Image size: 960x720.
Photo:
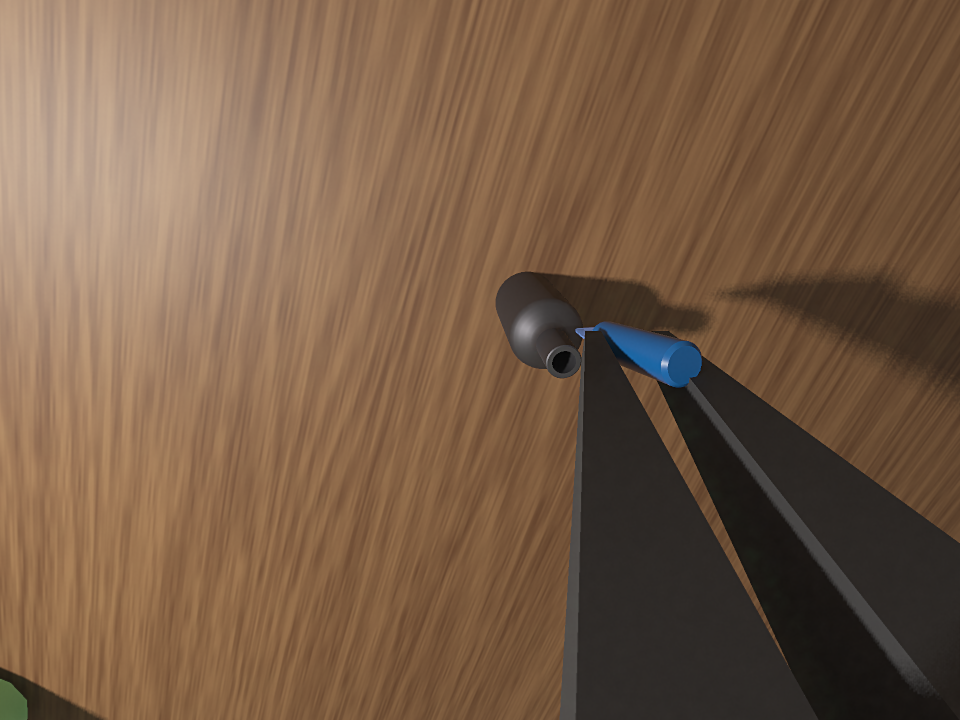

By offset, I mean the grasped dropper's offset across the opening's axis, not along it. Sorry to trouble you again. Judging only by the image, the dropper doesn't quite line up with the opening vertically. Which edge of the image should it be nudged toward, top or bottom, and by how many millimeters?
Bottom, 11.8 mm
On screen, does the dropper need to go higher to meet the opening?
No
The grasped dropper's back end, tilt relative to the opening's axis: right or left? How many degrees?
11 degrees right
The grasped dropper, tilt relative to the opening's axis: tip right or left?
left
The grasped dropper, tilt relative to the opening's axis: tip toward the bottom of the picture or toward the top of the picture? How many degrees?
10 degrees down
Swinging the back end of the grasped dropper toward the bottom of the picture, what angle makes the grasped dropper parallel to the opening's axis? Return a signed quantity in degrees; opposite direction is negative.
+10
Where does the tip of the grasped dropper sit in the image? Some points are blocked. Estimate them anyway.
(577, 330)
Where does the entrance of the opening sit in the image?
(564, 362)
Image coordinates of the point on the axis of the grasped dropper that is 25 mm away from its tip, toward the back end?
(619, 343)
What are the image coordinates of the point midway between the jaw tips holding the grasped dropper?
(622, 342)
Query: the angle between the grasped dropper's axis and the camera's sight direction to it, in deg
28
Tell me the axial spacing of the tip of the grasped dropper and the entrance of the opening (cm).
0.16
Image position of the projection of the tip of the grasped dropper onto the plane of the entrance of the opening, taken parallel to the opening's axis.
(576, 328)
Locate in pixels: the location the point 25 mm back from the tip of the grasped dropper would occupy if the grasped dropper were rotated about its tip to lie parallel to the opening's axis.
(602, 359)
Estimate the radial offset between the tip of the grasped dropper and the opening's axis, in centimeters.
1.22
